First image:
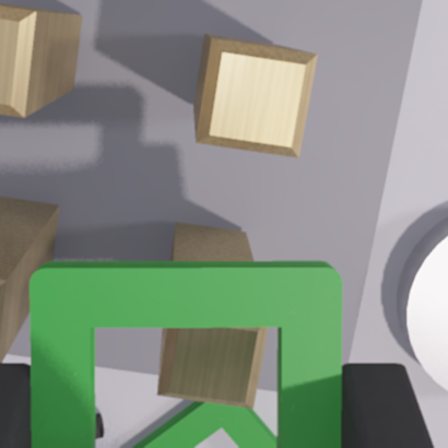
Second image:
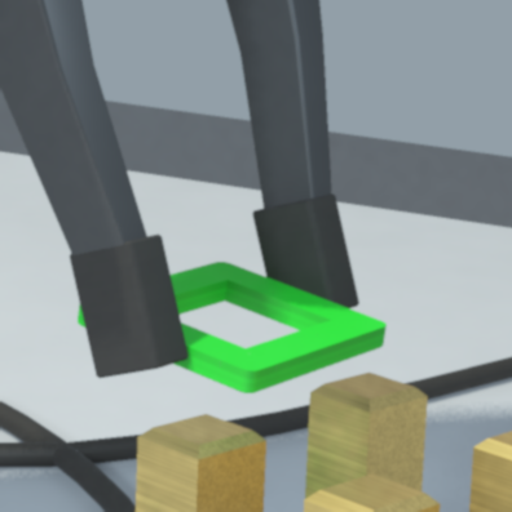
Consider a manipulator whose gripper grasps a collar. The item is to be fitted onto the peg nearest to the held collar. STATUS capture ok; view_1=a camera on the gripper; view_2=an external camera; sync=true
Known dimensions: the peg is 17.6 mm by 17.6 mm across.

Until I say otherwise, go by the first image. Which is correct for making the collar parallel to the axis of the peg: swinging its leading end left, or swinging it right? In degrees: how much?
1 deg right

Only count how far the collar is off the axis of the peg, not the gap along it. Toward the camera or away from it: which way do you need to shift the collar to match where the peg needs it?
Away

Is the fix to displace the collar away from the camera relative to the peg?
Yes

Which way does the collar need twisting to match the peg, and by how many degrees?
Clockwise, 9°

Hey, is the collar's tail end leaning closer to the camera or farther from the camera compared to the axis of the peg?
closer

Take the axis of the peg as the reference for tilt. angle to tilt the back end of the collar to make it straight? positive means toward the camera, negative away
-7°
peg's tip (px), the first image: (213, 362)
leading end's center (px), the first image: (186, 406)
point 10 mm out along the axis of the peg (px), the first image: (215, 392)
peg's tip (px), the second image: (202, 428)
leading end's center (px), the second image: (233, 334)
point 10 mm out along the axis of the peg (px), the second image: (204, 379)
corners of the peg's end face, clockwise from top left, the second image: (153, 427), (206, 413), (252, 430), (199, 444)
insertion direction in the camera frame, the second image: [-0.07, 0.98, 0.19]
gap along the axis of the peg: 19 mm
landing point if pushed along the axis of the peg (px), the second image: (229, 426)
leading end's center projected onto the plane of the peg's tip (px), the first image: (186, 347)
